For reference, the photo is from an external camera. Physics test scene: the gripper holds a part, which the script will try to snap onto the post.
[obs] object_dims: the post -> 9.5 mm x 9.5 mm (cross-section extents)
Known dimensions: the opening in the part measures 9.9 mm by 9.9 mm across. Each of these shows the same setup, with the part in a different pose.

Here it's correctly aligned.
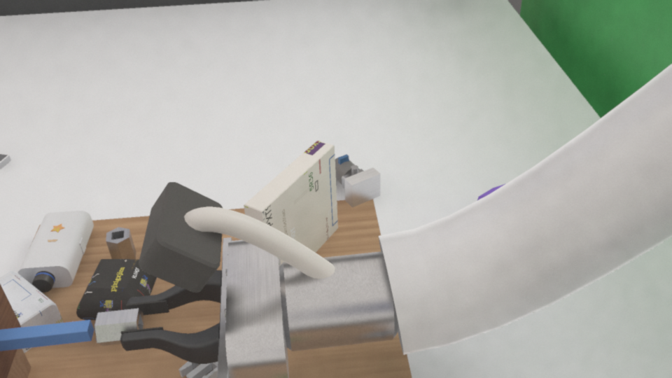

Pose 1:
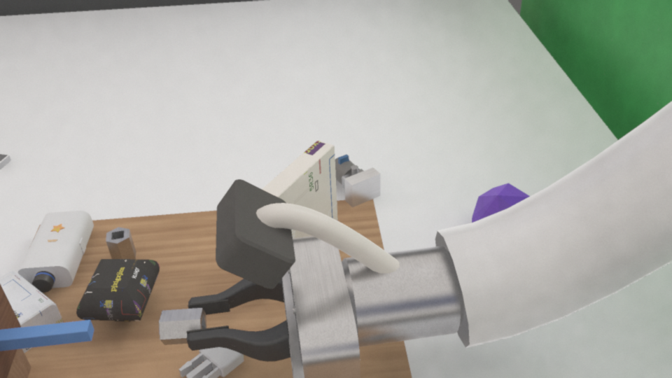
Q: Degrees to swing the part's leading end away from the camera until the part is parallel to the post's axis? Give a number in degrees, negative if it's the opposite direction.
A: -3
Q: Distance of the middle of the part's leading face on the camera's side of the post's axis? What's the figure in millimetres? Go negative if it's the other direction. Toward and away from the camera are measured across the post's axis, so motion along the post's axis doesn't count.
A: 3.9
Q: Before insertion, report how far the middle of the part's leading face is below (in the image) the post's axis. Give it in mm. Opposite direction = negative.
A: 3.3
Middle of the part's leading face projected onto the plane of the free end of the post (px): [88, 336]

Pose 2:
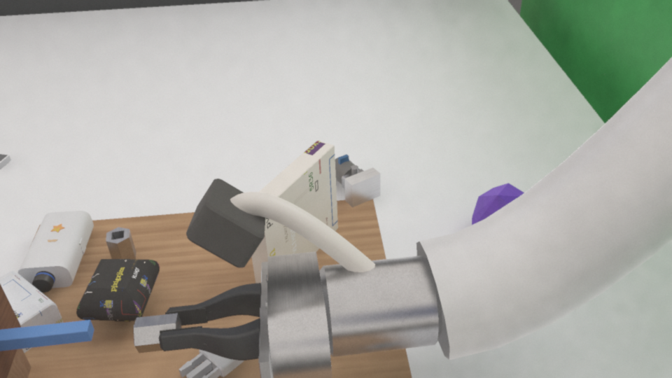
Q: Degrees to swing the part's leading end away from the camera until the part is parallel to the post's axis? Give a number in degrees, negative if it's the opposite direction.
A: 0
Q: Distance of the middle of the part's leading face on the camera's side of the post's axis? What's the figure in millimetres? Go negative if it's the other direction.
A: 7.5
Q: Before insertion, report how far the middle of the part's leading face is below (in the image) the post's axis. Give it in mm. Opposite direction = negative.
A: 6.1
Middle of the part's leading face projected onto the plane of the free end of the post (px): [87, 340]

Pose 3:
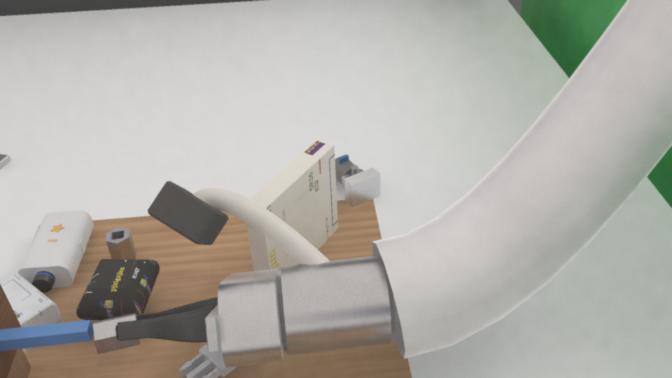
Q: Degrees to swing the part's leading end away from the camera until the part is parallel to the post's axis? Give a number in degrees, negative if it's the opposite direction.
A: 11
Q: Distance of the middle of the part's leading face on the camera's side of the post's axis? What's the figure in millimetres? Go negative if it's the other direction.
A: 3.5
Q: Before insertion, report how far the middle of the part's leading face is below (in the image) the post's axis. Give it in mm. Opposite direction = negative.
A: 4.9
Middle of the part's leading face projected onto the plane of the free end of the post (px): [89, 338]
